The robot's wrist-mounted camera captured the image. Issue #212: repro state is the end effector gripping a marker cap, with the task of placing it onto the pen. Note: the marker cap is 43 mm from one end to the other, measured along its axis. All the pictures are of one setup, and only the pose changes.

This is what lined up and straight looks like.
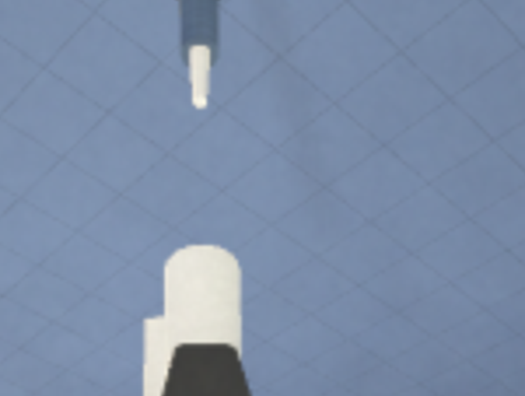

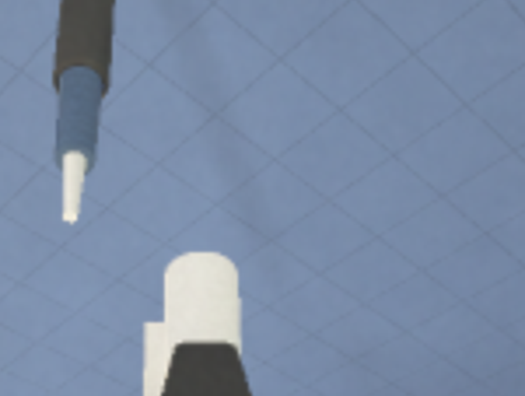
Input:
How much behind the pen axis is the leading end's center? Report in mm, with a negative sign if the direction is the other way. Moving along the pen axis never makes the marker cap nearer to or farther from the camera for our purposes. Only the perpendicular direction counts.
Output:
-1.2
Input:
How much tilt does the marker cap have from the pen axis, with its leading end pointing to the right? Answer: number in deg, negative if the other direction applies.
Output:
0
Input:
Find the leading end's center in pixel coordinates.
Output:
(201, 276)
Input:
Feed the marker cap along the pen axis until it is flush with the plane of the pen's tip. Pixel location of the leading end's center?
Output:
(200, 216)

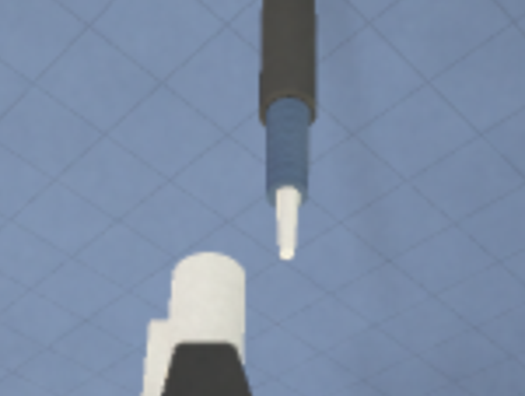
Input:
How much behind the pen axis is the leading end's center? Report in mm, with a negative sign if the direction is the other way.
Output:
-1.6
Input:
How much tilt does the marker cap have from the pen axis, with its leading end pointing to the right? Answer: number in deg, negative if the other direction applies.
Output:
0
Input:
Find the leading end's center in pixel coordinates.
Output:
(209, 277)
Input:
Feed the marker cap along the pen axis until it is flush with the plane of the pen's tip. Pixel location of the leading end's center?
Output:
(211, 245)

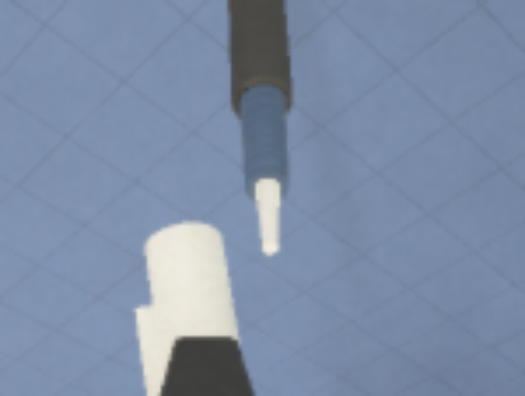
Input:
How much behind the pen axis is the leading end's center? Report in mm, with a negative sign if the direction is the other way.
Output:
-3.4
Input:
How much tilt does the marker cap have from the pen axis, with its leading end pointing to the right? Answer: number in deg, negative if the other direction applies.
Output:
-7
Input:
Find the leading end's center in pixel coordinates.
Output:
(183, 242)
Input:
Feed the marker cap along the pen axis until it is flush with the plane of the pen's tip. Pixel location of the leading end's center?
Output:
(183, 234)

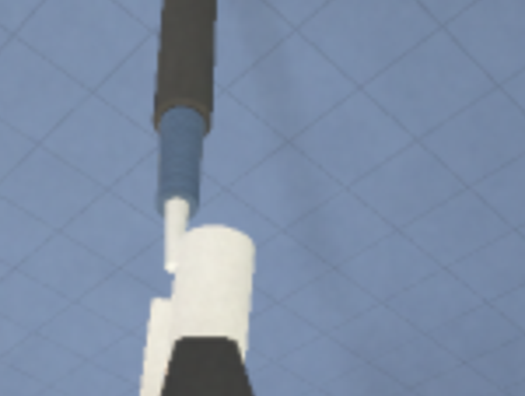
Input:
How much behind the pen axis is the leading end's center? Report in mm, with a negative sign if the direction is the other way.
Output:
-5.7
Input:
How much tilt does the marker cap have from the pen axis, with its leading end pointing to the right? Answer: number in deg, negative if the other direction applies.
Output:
3
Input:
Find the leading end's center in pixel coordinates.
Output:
(216, 245)
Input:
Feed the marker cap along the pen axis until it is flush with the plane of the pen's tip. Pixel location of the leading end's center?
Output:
(217, 239)

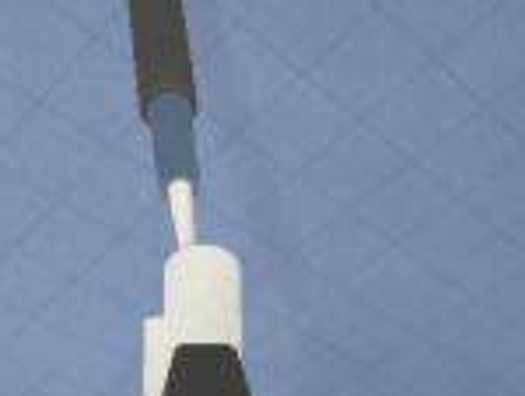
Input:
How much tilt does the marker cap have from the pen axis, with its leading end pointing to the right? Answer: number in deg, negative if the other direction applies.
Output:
6
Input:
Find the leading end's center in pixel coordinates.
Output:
(201, 268)
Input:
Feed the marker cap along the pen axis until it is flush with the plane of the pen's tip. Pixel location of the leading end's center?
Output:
(198, 246)

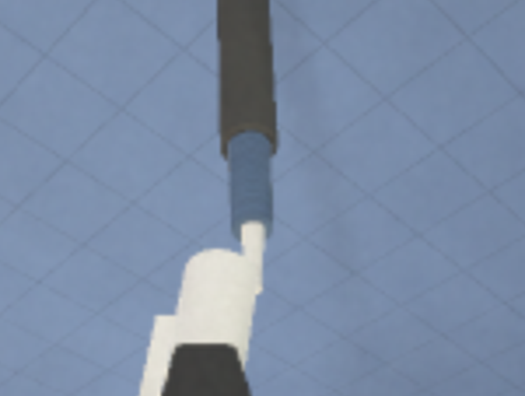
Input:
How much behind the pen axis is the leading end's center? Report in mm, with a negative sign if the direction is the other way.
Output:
-4.6
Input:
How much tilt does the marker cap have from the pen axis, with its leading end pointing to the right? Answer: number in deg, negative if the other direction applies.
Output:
8
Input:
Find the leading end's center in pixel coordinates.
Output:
(221, 274)
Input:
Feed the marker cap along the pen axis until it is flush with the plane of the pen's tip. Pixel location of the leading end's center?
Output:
(221, 269)

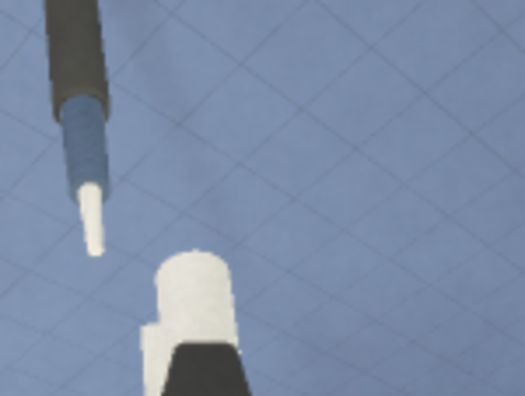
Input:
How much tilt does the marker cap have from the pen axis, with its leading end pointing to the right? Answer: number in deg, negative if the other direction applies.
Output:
3
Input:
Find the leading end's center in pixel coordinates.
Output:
(192, 276)
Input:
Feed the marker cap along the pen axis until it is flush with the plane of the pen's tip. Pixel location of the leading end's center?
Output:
(186, 241)
